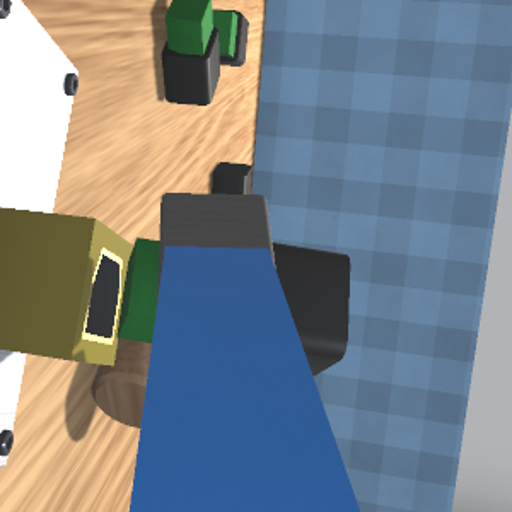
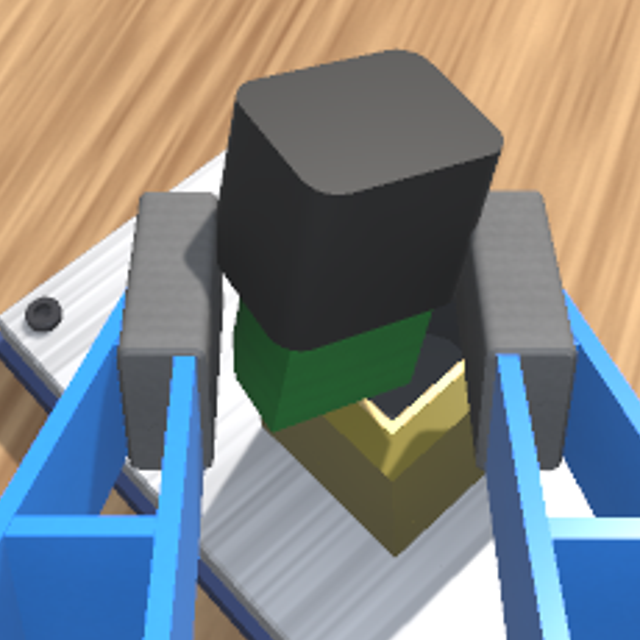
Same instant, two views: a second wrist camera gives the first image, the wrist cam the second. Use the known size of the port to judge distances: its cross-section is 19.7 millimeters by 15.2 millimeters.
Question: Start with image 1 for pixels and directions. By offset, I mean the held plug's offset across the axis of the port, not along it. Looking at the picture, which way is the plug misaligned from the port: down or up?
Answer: Up

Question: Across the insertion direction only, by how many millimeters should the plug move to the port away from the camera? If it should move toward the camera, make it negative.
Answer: +14.1 mm

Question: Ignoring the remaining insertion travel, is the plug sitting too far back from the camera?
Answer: No.

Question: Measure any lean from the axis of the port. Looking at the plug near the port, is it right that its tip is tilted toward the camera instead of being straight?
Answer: Yes

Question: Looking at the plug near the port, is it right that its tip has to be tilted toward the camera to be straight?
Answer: No
